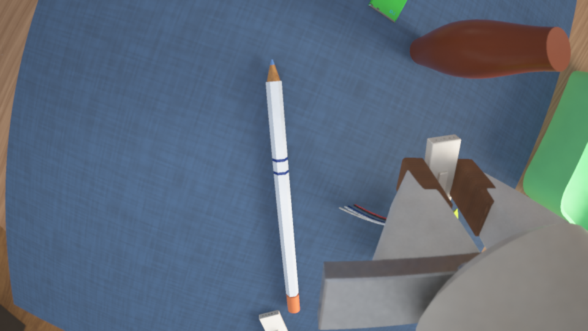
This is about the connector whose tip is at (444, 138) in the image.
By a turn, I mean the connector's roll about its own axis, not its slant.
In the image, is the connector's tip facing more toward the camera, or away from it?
Toward
